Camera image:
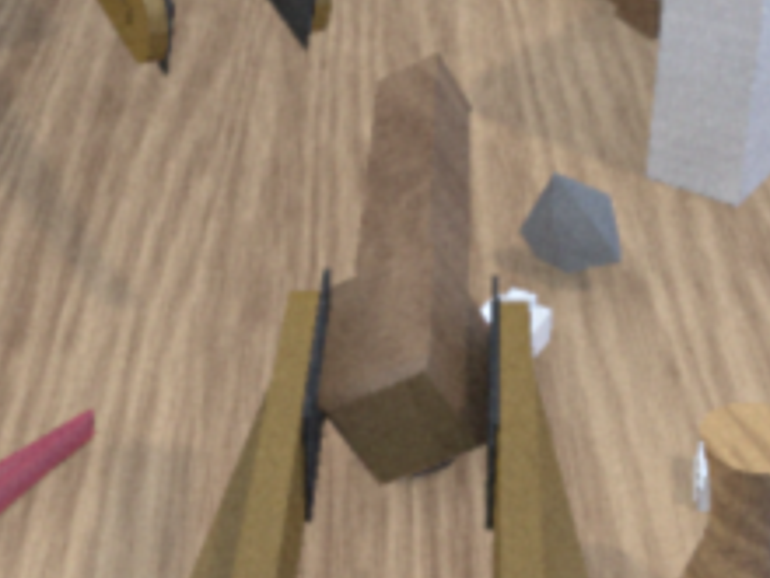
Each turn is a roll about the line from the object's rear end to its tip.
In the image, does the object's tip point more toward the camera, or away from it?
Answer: away

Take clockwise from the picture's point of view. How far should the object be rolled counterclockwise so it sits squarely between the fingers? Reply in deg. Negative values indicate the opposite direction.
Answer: -31
